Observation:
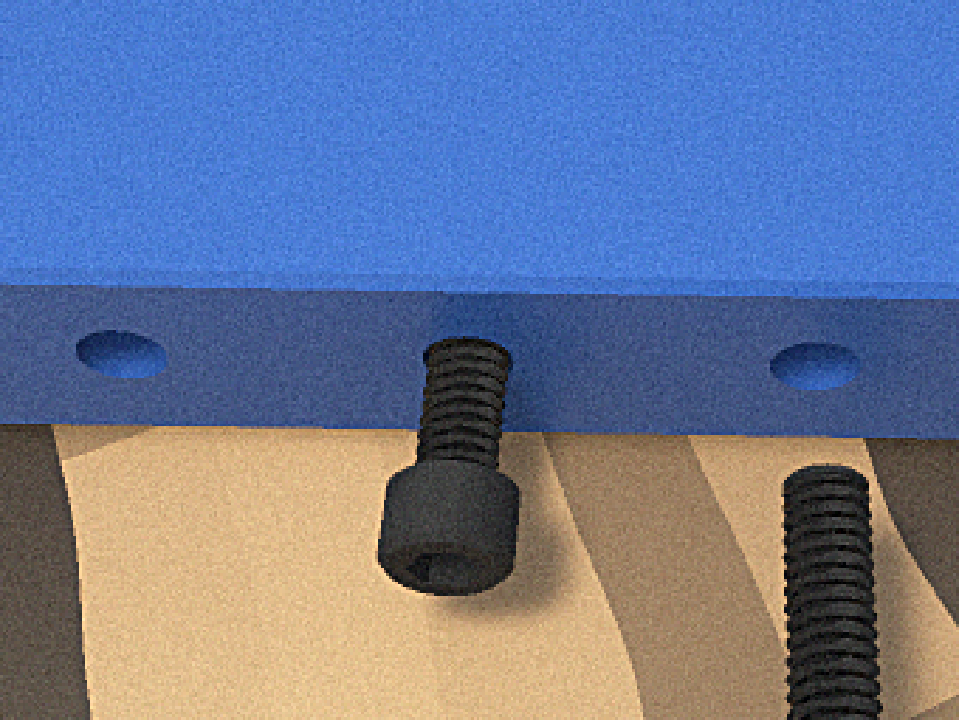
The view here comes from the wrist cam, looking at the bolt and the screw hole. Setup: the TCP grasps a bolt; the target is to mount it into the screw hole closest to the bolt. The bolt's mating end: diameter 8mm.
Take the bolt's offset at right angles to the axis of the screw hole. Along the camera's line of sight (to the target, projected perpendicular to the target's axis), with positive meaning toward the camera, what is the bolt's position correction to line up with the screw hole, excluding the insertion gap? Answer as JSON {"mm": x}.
{"mm": -5}
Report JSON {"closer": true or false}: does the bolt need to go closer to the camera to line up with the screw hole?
{"closer": false}
